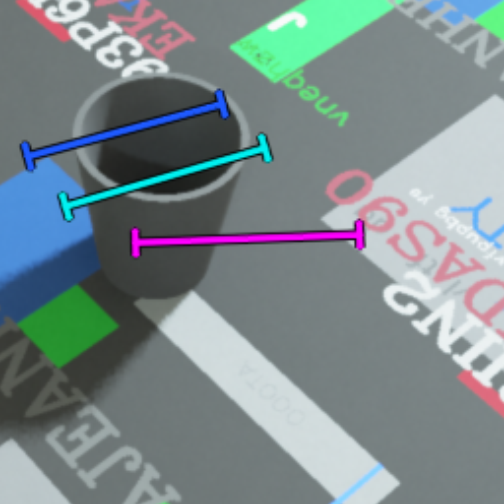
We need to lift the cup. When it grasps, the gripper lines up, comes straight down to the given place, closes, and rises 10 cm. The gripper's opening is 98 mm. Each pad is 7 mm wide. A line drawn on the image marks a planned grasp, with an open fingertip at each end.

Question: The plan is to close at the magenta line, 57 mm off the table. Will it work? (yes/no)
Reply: no
